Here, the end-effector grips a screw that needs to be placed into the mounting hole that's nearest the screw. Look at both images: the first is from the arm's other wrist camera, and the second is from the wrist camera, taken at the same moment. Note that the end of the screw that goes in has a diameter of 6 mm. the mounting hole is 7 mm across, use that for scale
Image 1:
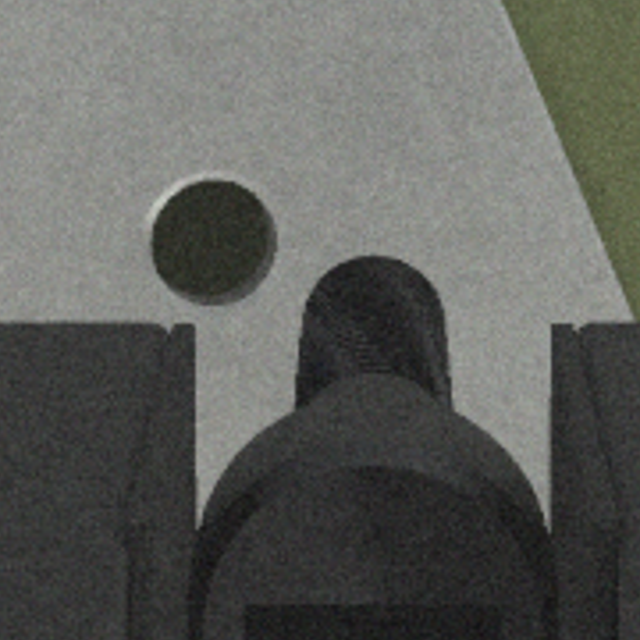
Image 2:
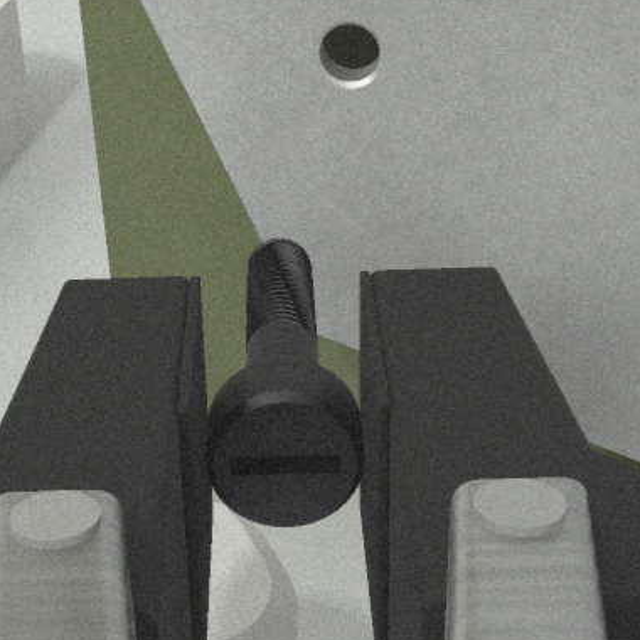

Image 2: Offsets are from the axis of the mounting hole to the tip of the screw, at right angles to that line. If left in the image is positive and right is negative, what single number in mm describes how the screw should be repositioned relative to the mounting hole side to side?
-1.0 mm

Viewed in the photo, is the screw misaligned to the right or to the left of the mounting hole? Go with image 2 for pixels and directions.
Left

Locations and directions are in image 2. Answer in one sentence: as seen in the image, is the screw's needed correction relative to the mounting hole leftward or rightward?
Its needed correction is rightward.

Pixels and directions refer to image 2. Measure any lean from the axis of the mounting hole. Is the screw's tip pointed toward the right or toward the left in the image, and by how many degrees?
Toward the left, 7°

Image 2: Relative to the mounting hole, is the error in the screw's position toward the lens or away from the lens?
Away from the lens

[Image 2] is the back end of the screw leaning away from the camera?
no

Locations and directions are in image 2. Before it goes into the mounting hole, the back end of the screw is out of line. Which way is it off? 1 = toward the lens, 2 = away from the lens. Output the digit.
1
